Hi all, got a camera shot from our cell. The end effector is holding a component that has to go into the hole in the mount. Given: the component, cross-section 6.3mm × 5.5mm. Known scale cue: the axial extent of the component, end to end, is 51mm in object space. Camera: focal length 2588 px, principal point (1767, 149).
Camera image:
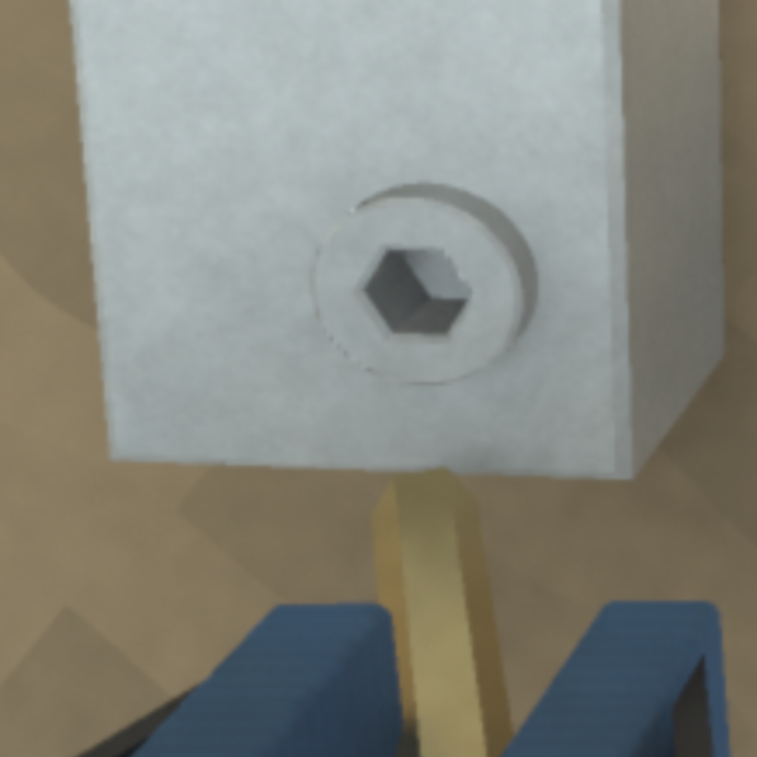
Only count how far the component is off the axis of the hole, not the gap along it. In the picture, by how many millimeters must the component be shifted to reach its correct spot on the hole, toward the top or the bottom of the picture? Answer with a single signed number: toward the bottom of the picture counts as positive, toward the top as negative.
-13.5 mm
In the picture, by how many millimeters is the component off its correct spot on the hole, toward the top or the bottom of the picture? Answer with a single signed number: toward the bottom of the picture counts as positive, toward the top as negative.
+13.5 mm
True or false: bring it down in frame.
False
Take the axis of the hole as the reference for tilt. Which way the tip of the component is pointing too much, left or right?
It points too much to the left.
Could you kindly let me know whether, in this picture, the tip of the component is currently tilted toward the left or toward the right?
The tip is tilted toward the left.
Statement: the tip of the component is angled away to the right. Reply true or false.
false
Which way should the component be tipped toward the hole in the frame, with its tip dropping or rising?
dropping
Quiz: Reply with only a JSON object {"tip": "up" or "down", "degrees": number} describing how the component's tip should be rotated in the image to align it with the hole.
{"tip": "down", "degrees": 4}
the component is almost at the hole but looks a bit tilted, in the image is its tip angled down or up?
its tip is angled up.
